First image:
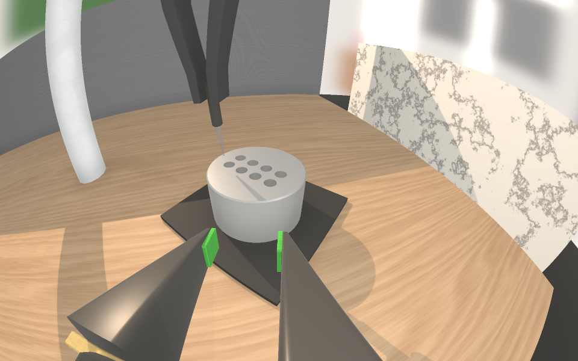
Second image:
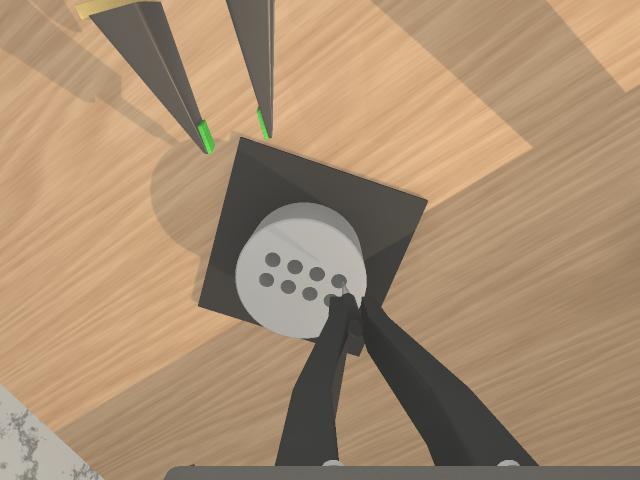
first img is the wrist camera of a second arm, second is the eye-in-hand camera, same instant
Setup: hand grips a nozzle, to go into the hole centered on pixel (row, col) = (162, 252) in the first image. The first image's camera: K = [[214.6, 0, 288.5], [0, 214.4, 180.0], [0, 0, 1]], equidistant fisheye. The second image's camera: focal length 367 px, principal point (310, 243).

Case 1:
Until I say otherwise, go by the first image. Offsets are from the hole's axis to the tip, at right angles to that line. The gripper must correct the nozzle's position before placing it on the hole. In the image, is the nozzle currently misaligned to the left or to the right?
To the left
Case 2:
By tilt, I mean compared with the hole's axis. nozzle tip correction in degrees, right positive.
-6
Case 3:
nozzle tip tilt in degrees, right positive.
6
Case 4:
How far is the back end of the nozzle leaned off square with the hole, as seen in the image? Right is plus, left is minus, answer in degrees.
-6°
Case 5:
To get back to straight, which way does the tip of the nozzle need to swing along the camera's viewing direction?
Toward the camera
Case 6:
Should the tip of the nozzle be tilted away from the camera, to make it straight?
No
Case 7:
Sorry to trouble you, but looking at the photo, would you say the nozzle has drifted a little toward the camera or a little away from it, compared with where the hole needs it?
toward
